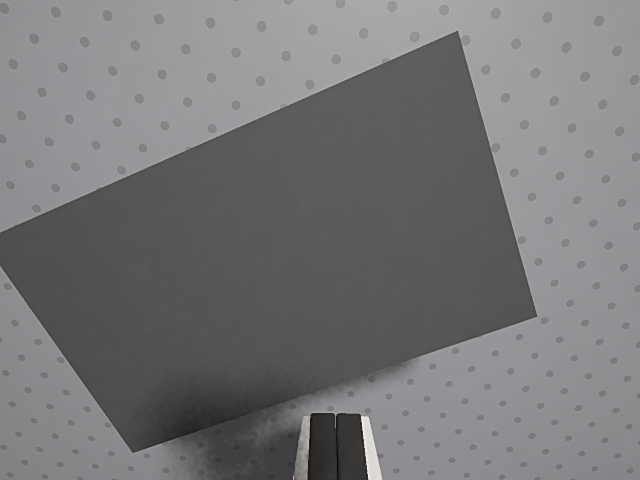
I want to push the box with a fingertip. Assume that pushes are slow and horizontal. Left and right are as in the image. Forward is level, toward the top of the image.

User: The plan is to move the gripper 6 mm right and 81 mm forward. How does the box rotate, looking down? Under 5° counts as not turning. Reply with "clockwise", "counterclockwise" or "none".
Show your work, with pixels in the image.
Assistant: The push goes from [335, 445] to [366, 169].
In the image, it goes mostly up.
The center of mass is at [280, 236]. Projected to the push's height, it's at [268, 271].
The push's line passes right of the center of mass.
Pushing up, right of the center of mass, turns it counterclockwise.
Answer: counterclockwise

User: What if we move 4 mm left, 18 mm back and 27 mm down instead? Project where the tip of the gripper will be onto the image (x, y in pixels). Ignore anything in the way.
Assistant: [322, 426]

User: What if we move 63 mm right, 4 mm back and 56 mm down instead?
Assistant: [479, 350]

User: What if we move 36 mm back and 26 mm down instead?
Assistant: [332, 465]

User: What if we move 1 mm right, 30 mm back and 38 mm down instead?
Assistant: [335, 429]
